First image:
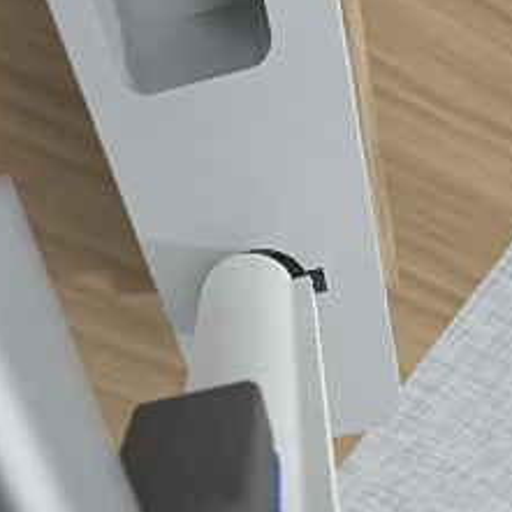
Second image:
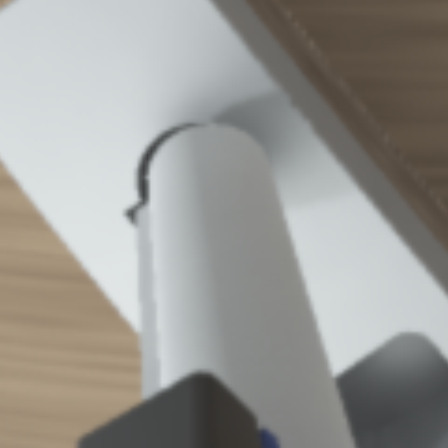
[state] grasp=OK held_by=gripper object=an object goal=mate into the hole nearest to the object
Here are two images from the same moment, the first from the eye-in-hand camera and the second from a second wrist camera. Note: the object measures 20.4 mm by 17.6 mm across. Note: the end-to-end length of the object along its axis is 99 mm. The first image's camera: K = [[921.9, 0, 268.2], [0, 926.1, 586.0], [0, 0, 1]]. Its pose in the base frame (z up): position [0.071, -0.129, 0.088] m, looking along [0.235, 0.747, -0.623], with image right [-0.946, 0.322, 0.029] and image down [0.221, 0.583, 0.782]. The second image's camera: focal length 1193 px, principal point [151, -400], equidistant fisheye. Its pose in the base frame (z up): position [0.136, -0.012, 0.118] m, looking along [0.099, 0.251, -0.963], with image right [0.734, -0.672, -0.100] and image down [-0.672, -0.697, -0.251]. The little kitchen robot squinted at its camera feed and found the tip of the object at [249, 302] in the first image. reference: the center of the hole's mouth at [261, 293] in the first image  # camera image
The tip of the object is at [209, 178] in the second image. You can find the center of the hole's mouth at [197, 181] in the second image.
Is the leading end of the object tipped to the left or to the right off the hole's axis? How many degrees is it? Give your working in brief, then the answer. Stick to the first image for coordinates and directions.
Leading end at [249, 302]
20 mm back along its center line: [247, 346]
If it were straight, that would be at [251, 373]
The difference has a component of 2.8 px to the left
At about 6.06 px/mm, that's 2.8 / 6.06 = 0.5 mm
Its rear end leans asin(0.5 / 20) = 1° that way, so its leading end points to the right
So: 1 degree right

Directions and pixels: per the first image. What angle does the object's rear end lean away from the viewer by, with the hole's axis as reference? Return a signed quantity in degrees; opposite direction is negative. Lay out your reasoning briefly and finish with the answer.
Leading end at [249, 302]
20 mm back along its center line: [247, 346]
If it were straight, that would be at [251, 373]
The difference has a component of 24.7 px toward the viewer
At about 4.96 px/mm, that's 24.7 / 4.96 = 5.0 mm
Its rear end leans asin(5.0 / 20) = 14° that way, so its leading end points away from the viewer
So: -14

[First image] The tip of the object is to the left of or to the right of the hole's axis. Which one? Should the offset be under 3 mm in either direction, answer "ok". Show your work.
Leading end at [249, 302], hole at [261, 293]
Gap along the axis ≈ 2.4 mm
Pushed straight in, it lands at [249, 295]
Its miss has a component of 11.8 px to the left
Scale that way ≈ 5.5 px/mm
Offset = 11.8 / 5.5 = 2.1 mm
So: ok

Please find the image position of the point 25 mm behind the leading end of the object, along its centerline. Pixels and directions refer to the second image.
[224, 261]

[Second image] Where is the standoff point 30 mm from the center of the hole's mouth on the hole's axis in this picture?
[182, 235]

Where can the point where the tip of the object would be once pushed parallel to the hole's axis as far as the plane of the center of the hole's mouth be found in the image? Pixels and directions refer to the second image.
[210, 174]

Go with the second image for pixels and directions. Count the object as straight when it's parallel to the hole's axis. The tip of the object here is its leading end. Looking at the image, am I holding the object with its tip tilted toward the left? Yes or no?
Yes

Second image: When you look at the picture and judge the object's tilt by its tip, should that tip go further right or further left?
The tip should go further right.

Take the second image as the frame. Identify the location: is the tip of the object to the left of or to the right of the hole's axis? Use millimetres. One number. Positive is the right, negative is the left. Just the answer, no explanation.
1.9
